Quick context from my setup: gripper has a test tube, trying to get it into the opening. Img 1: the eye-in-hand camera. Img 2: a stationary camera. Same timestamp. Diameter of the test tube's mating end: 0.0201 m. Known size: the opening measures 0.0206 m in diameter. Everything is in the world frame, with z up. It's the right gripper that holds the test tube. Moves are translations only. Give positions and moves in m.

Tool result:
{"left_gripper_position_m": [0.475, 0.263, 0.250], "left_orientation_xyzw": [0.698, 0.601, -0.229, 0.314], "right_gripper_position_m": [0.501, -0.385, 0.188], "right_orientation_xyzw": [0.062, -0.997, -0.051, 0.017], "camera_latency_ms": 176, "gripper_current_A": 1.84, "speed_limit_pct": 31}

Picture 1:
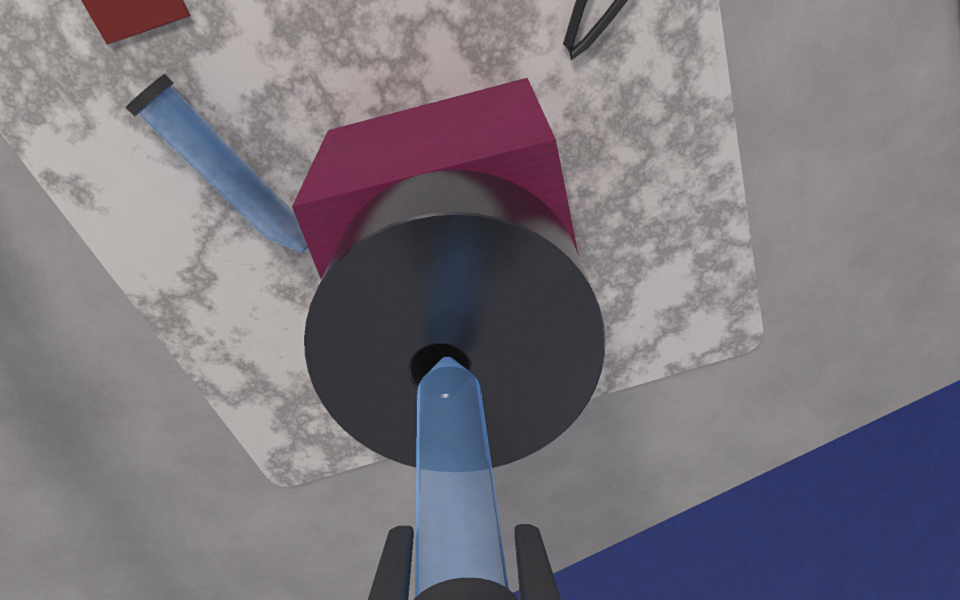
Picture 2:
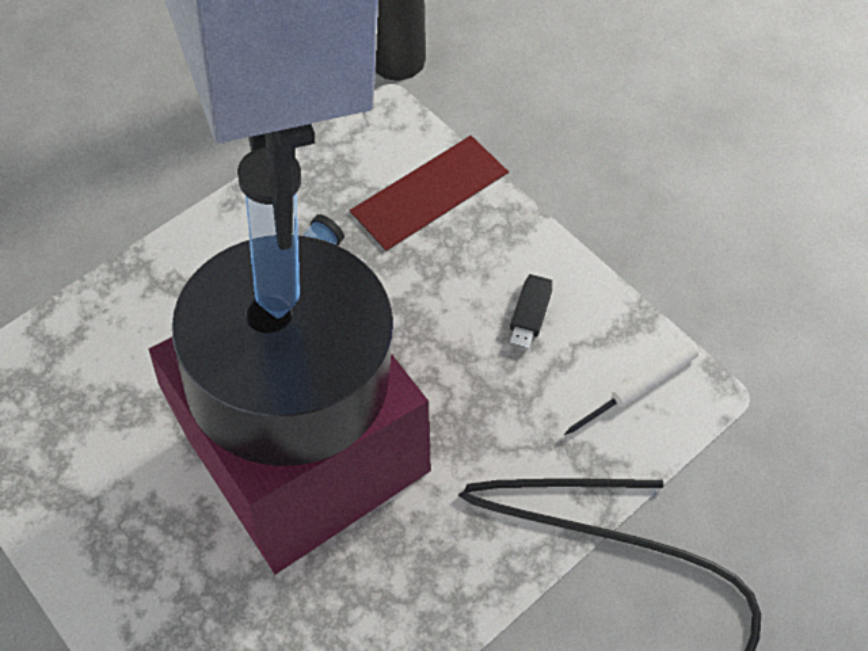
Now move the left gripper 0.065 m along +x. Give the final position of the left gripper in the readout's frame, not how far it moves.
[0.540, 0.263, 0.250]
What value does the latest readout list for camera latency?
176 ms
